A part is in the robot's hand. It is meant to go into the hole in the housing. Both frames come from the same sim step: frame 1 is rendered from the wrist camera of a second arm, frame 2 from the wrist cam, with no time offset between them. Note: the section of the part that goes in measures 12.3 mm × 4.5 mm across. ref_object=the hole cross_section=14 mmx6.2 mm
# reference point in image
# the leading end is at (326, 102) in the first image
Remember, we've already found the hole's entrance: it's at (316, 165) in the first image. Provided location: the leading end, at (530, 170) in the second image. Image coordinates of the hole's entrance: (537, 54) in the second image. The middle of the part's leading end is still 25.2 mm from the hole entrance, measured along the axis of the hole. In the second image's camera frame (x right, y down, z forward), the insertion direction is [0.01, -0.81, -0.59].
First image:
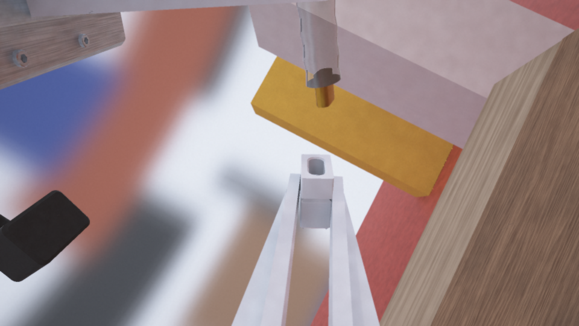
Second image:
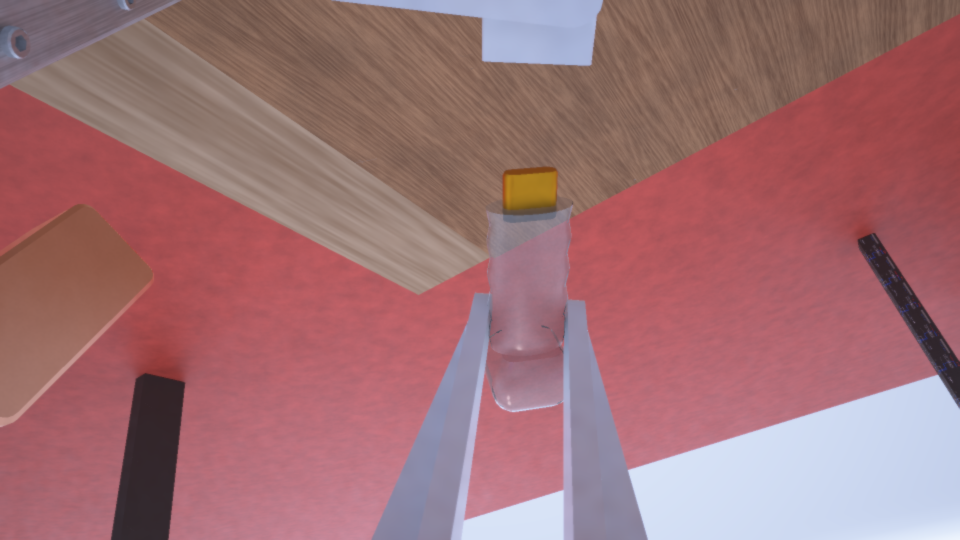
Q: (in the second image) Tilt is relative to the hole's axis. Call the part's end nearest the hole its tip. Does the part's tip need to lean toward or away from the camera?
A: It needs to lean toward the camera.
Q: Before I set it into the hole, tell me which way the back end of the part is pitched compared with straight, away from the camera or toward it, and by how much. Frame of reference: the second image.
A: Toward the camera by 8°
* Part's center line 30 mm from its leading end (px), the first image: (317, 10)
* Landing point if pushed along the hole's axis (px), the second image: (537, 50)
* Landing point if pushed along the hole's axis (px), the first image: (322, 165)
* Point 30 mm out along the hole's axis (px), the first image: (320, 89)
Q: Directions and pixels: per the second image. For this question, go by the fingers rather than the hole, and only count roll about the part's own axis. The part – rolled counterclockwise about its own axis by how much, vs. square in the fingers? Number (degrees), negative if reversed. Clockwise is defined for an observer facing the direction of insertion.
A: -17
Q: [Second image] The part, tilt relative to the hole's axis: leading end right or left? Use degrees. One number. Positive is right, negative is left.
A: -2
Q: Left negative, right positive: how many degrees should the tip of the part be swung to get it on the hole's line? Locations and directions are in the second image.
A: 2°
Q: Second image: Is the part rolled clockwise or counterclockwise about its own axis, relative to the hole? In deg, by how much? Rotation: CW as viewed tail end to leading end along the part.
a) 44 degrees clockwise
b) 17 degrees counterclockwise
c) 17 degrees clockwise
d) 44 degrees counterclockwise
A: c
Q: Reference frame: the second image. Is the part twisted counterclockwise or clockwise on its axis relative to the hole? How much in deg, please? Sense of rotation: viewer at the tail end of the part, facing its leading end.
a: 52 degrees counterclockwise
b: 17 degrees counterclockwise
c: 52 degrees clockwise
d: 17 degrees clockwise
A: d
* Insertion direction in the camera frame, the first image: [-0.01, 0.88, 0.47]
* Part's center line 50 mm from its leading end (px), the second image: (527, 359)
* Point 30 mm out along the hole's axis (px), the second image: (528, 195)
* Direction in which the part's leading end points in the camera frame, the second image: [-0.02, -0.89, -0.46]
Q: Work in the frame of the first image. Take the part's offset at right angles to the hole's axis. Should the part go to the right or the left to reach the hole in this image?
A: The left
